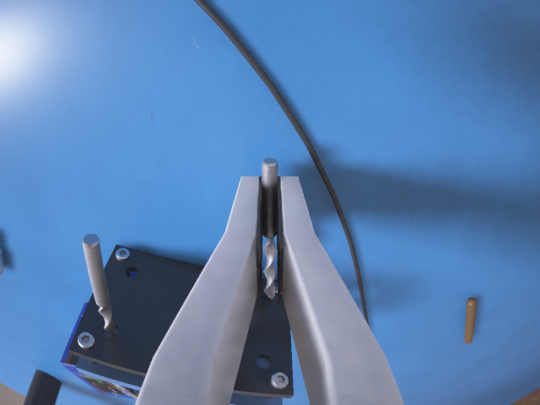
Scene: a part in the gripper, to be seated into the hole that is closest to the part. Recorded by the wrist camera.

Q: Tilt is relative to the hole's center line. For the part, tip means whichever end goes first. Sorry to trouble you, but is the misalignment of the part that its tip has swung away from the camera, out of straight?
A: Yes
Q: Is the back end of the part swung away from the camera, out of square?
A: No
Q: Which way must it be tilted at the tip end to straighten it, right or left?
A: left
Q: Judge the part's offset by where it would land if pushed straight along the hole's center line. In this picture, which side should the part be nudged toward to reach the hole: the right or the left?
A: It should be nudged toward the left.
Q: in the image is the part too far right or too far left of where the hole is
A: too far right
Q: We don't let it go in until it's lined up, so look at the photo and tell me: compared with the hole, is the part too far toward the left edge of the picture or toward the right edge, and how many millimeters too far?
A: Toward the right edge, 0.9 mm
